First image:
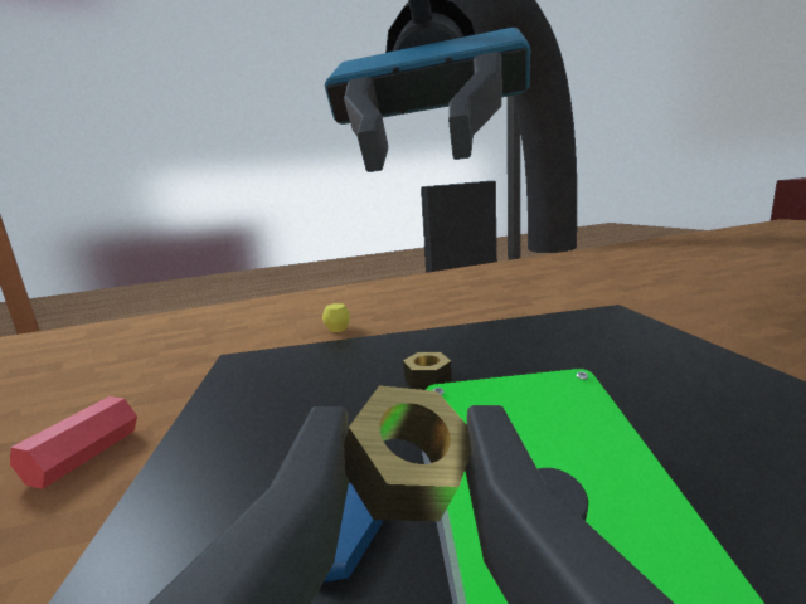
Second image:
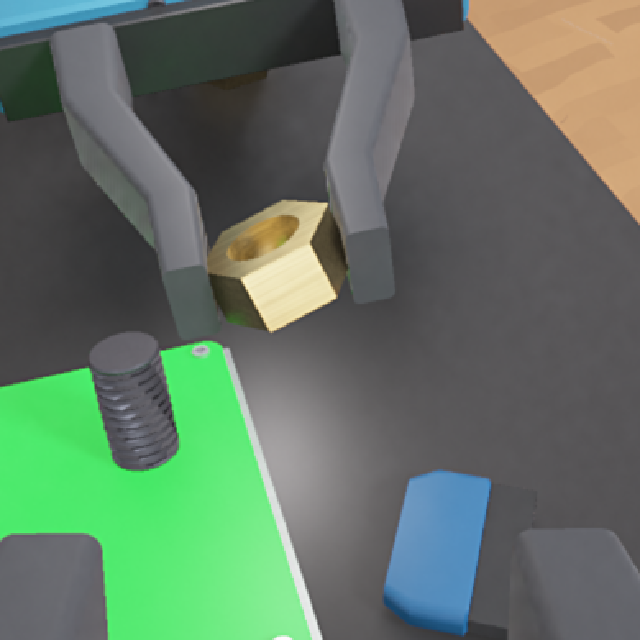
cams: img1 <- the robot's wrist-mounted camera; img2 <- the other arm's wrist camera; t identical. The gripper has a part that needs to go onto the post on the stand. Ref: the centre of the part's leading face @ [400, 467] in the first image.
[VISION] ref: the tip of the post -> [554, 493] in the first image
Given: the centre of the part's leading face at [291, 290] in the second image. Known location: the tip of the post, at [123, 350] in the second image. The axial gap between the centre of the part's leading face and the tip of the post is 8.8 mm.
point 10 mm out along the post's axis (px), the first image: [560, 466]
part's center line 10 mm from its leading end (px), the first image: [411, 441]
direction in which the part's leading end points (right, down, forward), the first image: [-0.24, 0.80, 0.54]
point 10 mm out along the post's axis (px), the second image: [113, 310]
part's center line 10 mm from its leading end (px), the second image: [270, 251]
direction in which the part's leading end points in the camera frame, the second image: [0.42, 0.81, 0.41]
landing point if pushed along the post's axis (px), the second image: [296, 326]
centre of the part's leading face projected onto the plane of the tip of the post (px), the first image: [402, 490]
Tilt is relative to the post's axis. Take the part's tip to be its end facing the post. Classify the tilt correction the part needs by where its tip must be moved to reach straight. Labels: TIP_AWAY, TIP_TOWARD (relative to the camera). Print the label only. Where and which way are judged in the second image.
TIP_AWAY
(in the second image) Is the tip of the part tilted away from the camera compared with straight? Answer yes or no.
no
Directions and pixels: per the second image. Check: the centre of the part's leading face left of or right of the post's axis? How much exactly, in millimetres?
37.0 mm right
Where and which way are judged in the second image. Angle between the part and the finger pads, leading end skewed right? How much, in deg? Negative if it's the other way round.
15
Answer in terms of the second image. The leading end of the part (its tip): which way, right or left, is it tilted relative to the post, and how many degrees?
Right, 17°
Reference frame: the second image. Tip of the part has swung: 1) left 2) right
2
